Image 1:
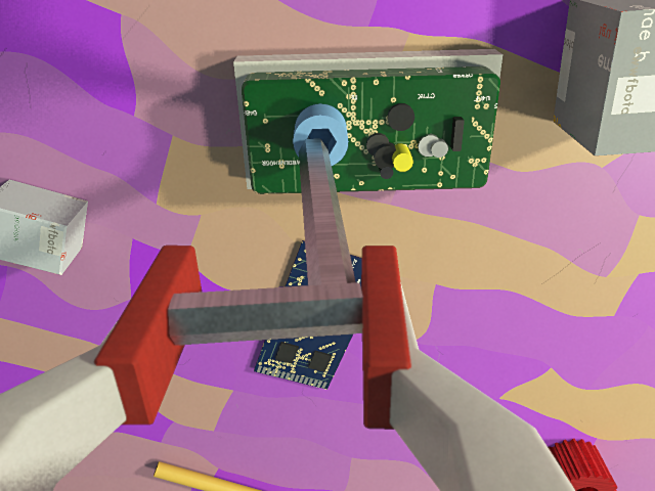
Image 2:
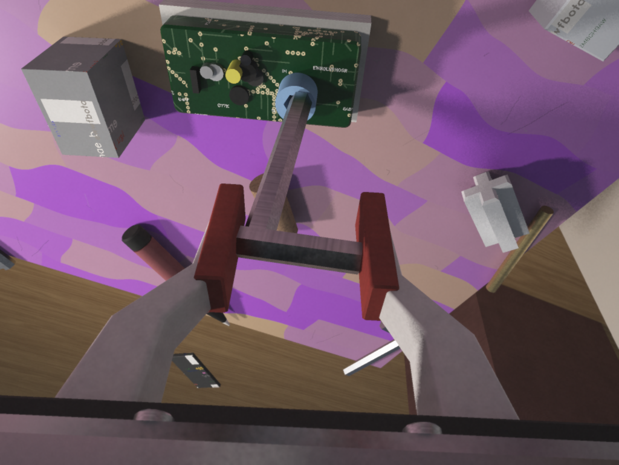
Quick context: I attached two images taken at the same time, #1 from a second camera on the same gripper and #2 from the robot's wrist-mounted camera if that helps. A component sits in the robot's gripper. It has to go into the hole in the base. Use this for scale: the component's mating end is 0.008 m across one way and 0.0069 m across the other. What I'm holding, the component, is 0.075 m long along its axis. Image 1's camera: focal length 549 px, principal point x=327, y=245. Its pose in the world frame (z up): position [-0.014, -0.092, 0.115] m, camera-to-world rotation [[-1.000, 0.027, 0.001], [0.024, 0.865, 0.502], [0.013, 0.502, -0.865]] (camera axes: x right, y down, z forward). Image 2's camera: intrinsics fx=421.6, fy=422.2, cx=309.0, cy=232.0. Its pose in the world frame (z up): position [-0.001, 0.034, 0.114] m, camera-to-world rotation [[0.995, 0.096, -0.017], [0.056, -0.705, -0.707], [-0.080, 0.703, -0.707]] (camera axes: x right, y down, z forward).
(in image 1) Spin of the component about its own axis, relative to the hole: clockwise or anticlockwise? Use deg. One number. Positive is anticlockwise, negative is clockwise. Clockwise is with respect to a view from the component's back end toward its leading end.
0
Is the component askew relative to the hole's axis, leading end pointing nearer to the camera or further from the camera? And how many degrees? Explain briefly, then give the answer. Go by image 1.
If it were straight, the component would be seen about 20° from end-on
It's seen about 20° from end-on
Its back end leans 20 - 20 = 0°
Answer: 0 degrees
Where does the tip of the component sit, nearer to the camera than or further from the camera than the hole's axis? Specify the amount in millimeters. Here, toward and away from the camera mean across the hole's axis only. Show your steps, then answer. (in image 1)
Image 1: leading end at x=313, y=150, hole at x=320, y=142
Image 2: leading end at x=301, y=100, hole at x=295, y=105
Let g be the gap along the axis, d the offset away from image 1's camera, and s the offset to the right in image 1
s ≈ -2.0 mm
In image 1 it looks 2.2 mm out along the axis: 0.33 g + 0.94 d + 0.02 s = 2.2
In image 2 it looks -2.0 mm out along the axis: 0.48 g - 0.87 d + 0.1 s = -2.0
Solving: g = 0.3 mm, d = 2.3 mm
Answer: 2.3 mm further
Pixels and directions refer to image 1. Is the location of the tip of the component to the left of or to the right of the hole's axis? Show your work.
Leading end at x=313, y=150, hole at x=320, y=142
Gap along the axis ≈ 0.4 mm
Pushed straight in, it lands at x=313, y=150
Its miss has a component of 7.5 px to the left
Scale that way ≈ 3.72 px/mm
Offset = 7.5 / 3.72 = 2.0 mm
Answer: Left
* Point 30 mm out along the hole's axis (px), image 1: x=321, y=188
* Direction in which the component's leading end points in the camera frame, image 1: [-0.07, -0.50, 0.86]
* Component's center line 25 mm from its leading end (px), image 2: x=289, y=138
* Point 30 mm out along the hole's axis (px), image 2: x=285, y=152
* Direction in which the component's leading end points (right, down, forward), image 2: [0.14, -0.70, 0.70]
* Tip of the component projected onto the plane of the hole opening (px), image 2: x=301, y=100
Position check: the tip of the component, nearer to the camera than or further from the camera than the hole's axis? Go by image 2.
Nearer
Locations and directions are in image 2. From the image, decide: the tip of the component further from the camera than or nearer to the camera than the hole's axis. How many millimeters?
2.5 mm nearer
